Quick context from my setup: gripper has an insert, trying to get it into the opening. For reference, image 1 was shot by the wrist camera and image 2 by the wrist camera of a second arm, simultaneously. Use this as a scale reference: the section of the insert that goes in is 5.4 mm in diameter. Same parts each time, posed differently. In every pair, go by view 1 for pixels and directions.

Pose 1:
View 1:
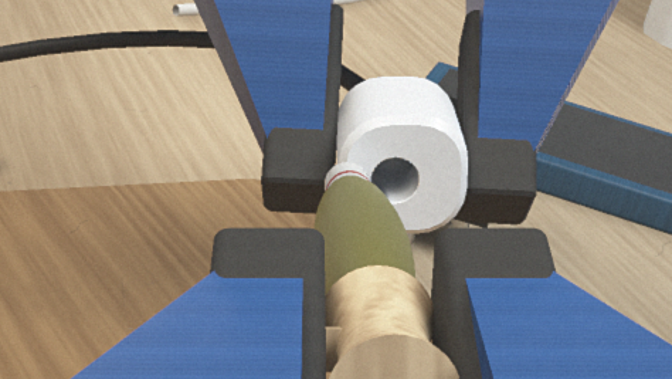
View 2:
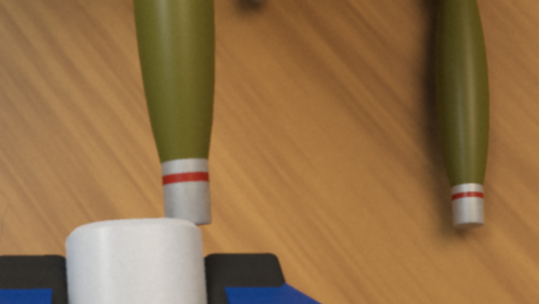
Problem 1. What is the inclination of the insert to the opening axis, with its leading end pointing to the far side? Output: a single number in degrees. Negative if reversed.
+9
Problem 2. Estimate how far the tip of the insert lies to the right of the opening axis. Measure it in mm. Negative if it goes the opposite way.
-6
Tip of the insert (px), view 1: (347, 183)

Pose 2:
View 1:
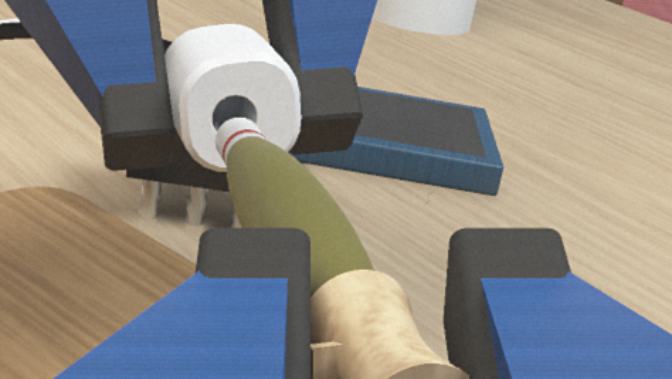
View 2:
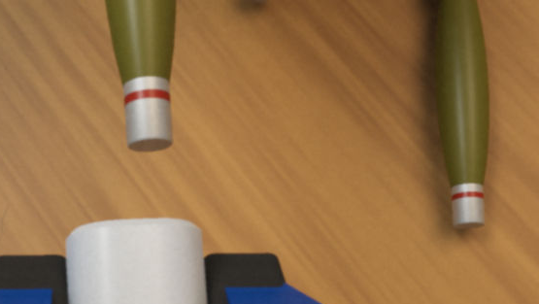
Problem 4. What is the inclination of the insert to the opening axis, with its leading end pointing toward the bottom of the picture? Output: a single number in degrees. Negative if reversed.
0
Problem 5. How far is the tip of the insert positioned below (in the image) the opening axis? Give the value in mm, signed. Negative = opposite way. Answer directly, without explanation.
-1
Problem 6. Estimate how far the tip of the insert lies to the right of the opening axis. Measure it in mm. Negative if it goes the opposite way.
-2
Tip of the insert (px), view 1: (237, 139)

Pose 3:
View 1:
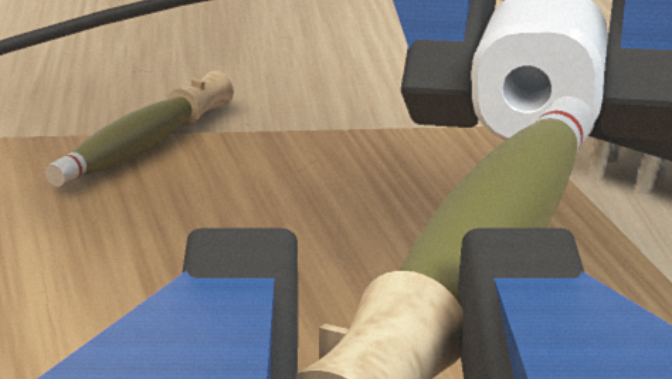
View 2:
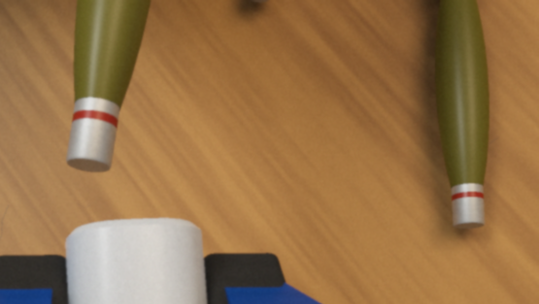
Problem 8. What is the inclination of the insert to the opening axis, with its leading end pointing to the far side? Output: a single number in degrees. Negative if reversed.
-3
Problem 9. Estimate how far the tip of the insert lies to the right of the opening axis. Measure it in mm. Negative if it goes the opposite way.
+6
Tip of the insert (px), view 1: (570, 118)

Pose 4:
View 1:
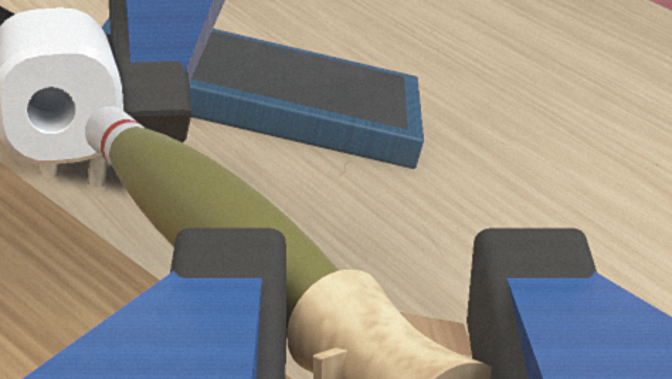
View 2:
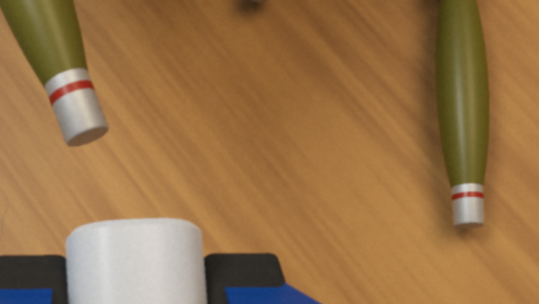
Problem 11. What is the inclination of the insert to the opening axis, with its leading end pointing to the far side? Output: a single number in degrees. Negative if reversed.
-3
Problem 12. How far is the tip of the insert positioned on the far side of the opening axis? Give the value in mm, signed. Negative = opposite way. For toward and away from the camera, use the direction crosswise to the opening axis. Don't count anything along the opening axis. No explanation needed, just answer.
-1
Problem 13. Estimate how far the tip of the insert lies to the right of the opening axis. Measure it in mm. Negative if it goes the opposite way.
+6
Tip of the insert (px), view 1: (106, 128)

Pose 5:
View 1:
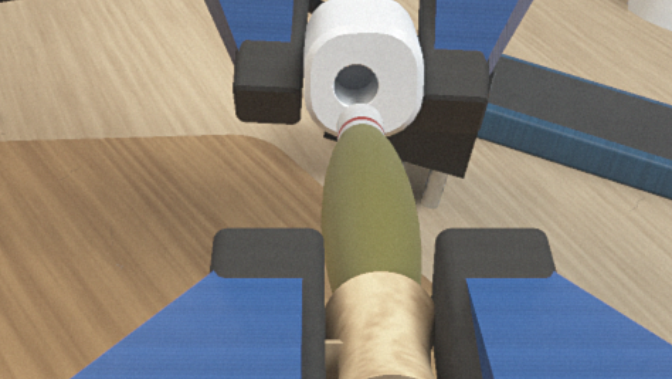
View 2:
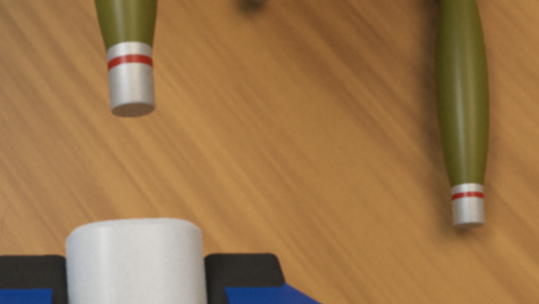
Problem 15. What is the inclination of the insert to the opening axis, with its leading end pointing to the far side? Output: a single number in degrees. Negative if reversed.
0
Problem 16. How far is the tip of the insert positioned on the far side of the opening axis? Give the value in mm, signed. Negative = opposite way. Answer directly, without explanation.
0
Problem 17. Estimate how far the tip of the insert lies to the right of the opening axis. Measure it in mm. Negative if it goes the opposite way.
0
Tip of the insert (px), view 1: (359, 124)

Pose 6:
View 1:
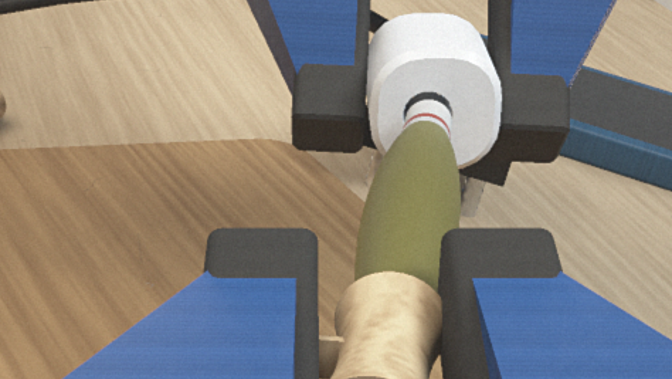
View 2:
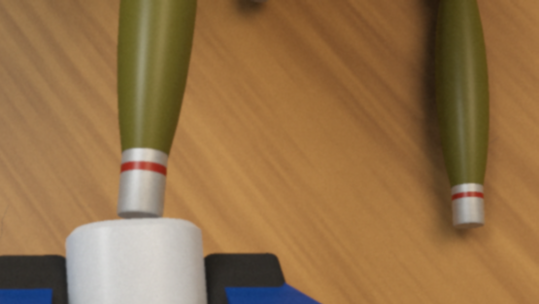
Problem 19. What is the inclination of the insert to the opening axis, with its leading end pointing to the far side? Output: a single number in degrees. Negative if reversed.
+2
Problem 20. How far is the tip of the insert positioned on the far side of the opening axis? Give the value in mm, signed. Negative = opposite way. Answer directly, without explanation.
0
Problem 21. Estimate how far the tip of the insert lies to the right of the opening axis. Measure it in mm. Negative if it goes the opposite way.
0
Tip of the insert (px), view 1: (428, 121)
